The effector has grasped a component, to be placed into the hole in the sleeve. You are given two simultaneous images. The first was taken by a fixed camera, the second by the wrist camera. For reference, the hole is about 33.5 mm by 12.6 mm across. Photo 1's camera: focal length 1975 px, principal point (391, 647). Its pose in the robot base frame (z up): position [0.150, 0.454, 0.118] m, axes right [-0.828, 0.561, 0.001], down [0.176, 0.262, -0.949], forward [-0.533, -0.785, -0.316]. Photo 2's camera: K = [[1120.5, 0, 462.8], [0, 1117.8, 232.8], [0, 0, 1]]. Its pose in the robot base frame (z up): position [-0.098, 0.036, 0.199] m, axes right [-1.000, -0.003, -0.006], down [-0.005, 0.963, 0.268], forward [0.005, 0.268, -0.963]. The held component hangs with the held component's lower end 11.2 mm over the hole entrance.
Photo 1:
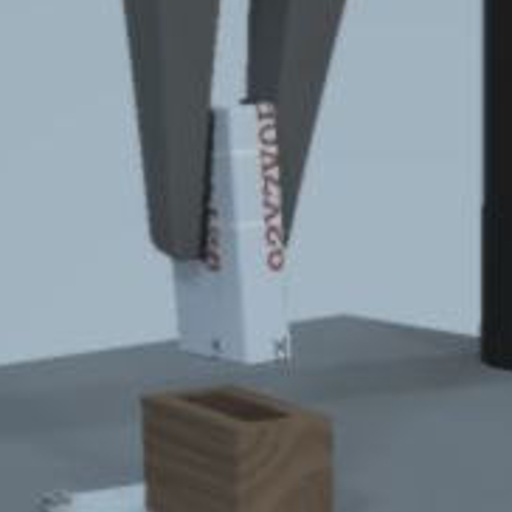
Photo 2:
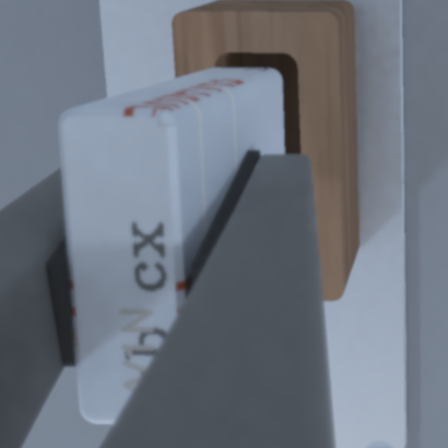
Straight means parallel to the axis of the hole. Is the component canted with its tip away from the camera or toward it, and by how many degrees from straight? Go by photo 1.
Tip toward the camera, 2°
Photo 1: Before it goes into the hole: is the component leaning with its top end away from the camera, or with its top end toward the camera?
away
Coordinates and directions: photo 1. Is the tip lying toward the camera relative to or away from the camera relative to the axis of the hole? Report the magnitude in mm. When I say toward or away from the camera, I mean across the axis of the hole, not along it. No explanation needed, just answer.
Toward, 0.3 mm
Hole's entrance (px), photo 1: (234, 406)
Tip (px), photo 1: (234, 356)
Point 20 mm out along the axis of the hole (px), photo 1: (232, 316)
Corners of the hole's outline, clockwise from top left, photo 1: (174, 397), (222, 391), (297, 416), (247, 422)
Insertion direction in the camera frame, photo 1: [0.00, 0.95, 0.32]
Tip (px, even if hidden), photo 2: (247, 179)
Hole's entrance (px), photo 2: (260, 161)
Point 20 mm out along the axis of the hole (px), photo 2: (234, 191)
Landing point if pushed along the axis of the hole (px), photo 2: (260, 163)
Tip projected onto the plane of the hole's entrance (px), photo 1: (235, 406)
